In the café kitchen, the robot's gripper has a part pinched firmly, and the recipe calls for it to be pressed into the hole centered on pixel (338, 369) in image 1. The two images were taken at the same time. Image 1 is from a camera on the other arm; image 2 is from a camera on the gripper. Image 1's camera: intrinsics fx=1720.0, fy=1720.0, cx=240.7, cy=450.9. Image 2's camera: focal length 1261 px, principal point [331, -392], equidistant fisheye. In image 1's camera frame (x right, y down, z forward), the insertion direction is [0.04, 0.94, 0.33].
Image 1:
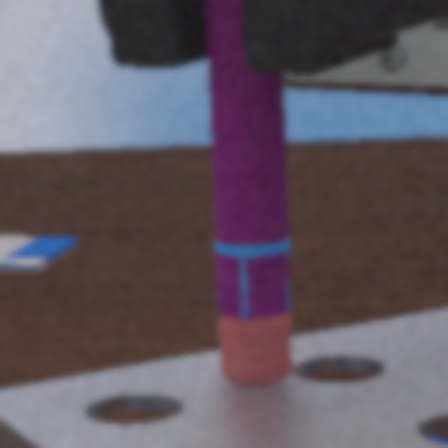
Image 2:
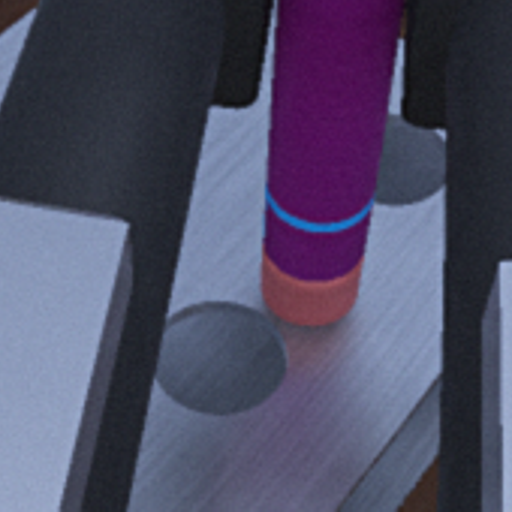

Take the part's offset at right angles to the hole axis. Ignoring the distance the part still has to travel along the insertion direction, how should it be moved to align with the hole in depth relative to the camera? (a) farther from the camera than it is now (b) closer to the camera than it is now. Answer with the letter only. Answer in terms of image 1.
a
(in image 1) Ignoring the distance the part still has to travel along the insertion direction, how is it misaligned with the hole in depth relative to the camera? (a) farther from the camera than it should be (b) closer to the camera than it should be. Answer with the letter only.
b
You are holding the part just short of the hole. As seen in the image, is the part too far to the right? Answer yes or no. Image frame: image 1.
No
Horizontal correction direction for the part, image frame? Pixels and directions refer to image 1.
right
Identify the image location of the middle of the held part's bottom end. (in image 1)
[256, 377]
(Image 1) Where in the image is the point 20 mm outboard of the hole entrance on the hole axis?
[335, 222]
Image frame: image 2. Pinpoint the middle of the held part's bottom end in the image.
[308, 290]
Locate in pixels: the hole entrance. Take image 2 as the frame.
[218, 356]
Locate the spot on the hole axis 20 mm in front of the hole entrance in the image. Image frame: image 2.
[219, 244]
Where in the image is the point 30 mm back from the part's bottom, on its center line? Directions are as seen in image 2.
[330, 98]
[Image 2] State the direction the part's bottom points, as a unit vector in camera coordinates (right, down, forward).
[-0.07, 0.88, 0.46]
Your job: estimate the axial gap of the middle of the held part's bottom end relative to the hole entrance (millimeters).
0.1 mm
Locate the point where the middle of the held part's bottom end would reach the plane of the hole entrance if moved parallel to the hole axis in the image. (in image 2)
[308, 291]
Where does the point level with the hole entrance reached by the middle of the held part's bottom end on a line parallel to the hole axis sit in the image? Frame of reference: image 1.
[256, 378]
